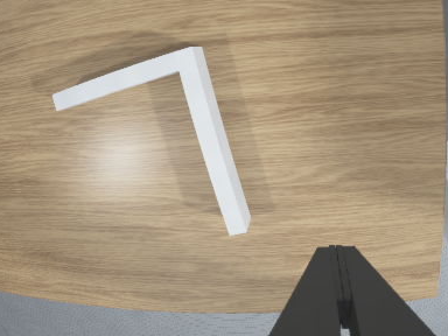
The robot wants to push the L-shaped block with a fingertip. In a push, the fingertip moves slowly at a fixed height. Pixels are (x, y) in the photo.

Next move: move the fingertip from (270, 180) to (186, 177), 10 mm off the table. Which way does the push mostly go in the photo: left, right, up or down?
left

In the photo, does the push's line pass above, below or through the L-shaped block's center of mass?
Below it

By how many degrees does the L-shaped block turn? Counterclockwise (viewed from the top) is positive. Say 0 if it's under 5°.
-27
